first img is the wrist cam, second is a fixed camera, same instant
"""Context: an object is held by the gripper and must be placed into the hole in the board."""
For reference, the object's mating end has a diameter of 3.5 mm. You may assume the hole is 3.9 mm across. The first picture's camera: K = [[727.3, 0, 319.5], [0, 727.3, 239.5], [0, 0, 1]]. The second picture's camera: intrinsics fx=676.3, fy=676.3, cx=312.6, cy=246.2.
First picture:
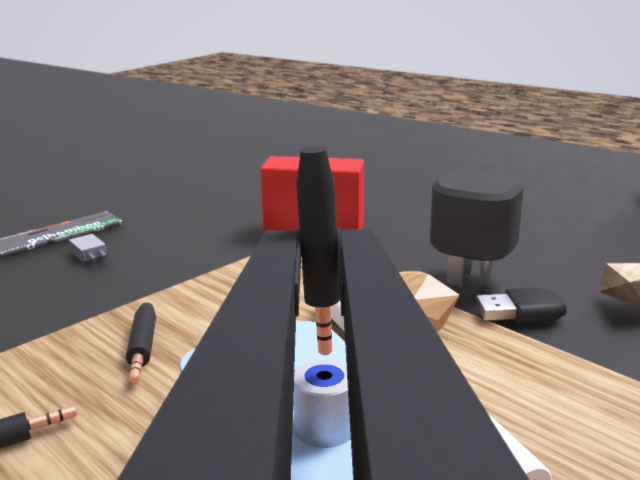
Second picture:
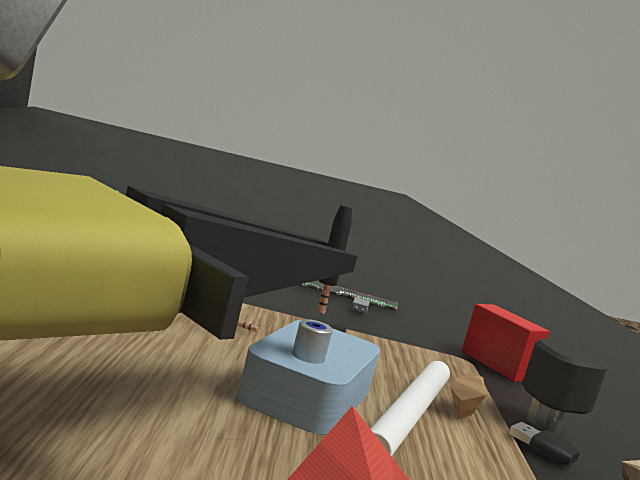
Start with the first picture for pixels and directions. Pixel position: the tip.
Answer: (325, 352)
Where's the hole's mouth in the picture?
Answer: (324, 375)
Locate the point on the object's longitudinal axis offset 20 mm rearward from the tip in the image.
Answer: (320, 275)
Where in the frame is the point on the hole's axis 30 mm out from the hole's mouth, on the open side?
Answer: (322, 260)
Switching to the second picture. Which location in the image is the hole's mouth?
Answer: (316, 325)
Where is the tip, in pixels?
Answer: (320, 313)
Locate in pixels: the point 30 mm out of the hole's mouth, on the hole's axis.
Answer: (332, 261)
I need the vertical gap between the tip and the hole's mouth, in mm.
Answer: 6.0
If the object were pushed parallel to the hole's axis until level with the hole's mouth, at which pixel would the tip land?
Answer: (317, 325)
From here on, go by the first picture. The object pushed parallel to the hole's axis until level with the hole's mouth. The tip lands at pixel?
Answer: (325, 374)
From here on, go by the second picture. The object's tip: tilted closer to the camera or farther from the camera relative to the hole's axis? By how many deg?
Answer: 2.0° closer
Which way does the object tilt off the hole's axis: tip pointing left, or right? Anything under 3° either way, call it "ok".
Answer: ok
